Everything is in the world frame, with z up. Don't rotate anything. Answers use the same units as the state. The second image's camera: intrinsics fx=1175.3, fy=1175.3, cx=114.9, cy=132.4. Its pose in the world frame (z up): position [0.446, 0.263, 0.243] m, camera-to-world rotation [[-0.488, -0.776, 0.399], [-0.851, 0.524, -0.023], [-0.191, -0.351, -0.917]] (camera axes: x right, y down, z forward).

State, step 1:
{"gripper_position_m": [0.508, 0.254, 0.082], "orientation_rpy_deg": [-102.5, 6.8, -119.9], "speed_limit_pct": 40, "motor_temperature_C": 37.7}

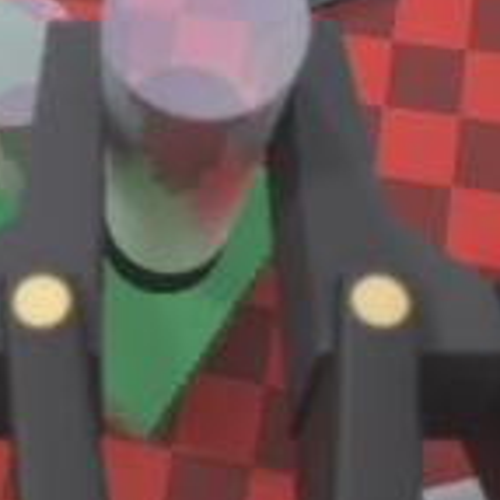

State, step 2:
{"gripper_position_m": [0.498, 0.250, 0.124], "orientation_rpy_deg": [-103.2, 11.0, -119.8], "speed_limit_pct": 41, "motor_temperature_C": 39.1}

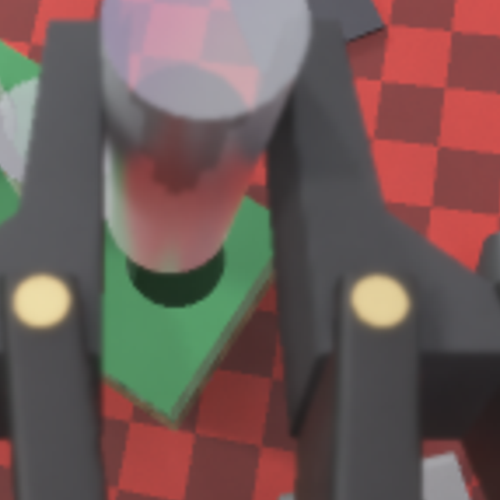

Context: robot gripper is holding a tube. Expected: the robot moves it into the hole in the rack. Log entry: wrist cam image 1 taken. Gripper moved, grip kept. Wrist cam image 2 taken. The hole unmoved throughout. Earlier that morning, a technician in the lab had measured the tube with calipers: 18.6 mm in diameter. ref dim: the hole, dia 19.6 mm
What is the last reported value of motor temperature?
39.1 C

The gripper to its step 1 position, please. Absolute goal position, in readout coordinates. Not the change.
[0.508, 0.254, 0.082]

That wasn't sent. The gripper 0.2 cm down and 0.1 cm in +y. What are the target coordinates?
[0.498, 0.251, 0.122]
